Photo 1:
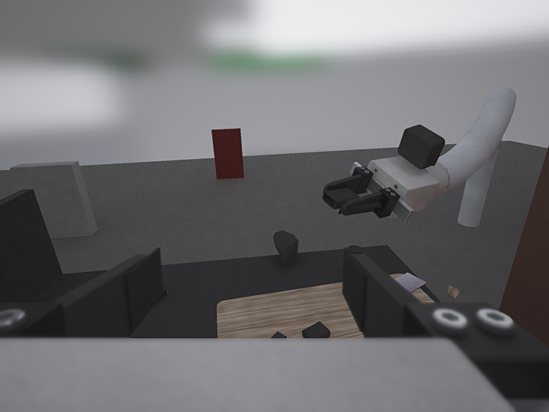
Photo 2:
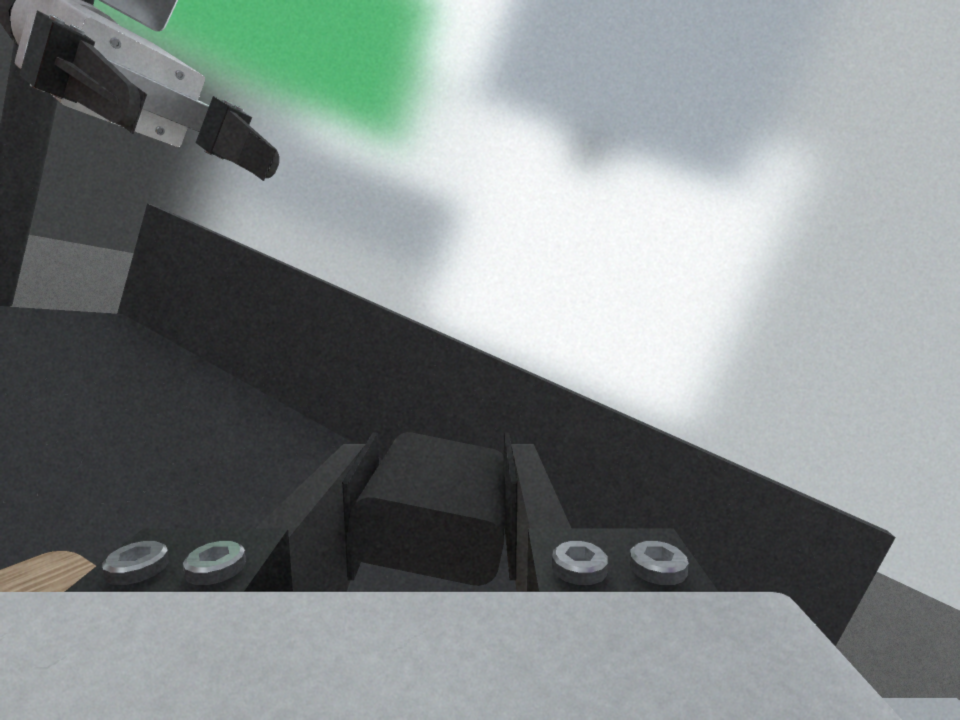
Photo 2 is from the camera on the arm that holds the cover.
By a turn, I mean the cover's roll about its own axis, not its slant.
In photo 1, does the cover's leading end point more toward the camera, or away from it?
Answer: Toward
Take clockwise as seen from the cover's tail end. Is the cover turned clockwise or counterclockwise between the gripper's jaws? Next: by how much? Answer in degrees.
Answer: 11 degrees clockwise
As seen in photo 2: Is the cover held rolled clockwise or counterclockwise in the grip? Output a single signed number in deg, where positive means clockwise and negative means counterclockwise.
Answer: 11
